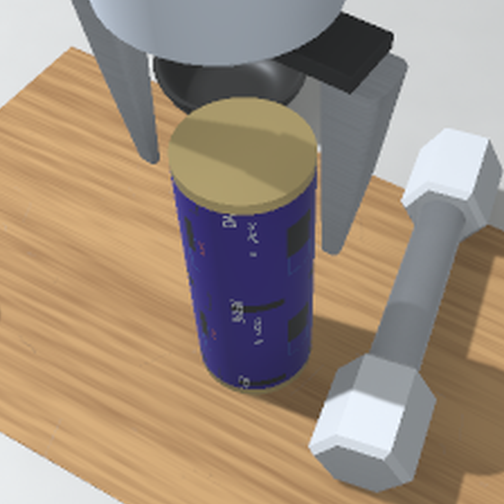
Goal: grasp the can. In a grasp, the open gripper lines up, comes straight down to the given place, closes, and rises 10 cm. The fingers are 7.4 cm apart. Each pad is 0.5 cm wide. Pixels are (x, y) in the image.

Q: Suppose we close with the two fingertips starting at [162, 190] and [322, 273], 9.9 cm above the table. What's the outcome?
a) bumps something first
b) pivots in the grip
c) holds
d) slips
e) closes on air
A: c
